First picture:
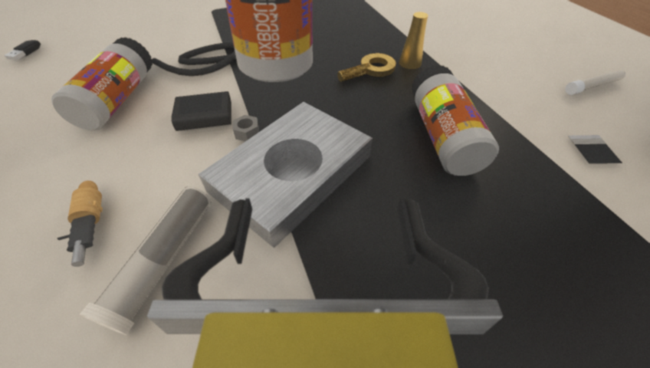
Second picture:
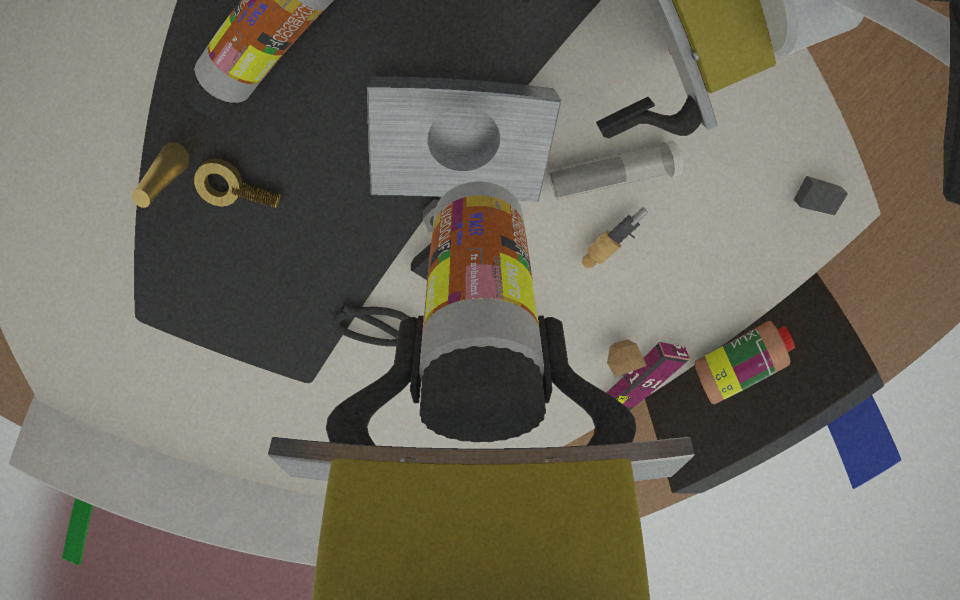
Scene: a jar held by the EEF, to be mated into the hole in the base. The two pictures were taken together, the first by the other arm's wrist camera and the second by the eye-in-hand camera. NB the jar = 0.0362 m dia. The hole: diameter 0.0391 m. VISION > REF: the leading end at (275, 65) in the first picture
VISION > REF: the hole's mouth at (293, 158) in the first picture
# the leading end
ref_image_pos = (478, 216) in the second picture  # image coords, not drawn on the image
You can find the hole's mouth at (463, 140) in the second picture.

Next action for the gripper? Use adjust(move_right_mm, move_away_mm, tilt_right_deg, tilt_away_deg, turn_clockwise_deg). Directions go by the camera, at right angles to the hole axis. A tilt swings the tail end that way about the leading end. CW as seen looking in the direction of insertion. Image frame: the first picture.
adjust(3.0, 1.6, -2, -2, 0)
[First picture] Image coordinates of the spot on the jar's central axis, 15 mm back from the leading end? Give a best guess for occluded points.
(272, 33)
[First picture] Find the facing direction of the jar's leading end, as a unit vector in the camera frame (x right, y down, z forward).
[-0.02, 0.67, 0.74]
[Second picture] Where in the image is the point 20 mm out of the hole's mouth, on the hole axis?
(465, 157)
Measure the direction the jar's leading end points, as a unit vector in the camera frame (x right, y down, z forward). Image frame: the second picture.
[-0.02, -0.73, 0.68]
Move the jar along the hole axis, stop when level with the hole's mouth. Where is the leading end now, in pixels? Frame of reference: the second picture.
(469, 141)
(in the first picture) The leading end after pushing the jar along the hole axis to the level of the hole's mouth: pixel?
(288, 160)
